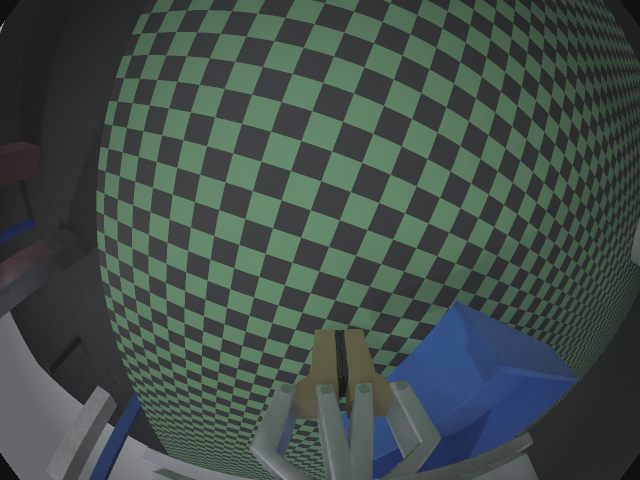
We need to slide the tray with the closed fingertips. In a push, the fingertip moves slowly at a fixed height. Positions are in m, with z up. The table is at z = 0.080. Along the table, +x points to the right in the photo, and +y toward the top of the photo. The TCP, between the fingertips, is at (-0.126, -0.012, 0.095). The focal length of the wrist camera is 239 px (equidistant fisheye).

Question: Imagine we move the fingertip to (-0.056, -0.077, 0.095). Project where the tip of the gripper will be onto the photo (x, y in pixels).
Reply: (427, 392)

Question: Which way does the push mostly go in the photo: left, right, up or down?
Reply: right

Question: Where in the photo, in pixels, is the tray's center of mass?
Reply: (462, 410)

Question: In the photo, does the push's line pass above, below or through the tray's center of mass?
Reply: Through it

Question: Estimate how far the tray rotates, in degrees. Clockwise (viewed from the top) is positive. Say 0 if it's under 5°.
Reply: 0

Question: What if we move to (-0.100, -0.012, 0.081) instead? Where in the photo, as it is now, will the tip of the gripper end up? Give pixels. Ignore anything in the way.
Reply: (380, 322)

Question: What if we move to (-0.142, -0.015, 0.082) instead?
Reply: (309, 328)
